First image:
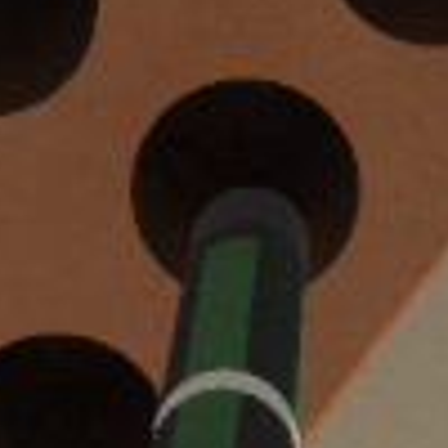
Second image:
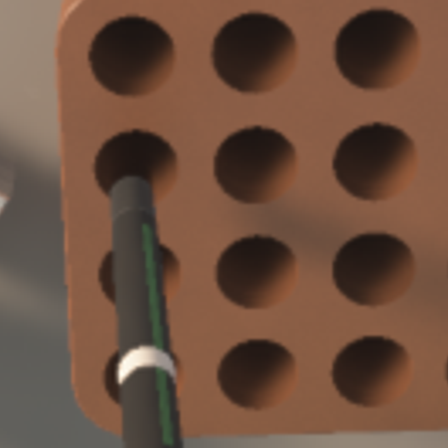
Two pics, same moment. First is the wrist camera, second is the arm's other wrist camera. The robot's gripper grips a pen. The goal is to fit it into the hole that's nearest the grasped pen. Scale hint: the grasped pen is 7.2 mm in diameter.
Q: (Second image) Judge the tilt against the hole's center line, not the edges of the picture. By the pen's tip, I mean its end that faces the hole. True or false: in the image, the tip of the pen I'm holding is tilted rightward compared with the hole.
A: False

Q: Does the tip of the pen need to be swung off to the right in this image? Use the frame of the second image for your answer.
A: Yes.

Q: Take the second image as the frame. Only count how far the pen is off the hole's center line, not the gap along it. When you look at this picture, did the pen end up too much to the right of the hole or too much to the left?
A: left

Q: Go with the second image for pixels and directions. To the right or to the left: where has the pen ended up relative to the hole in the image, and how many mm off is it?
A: To the left, 1 mm
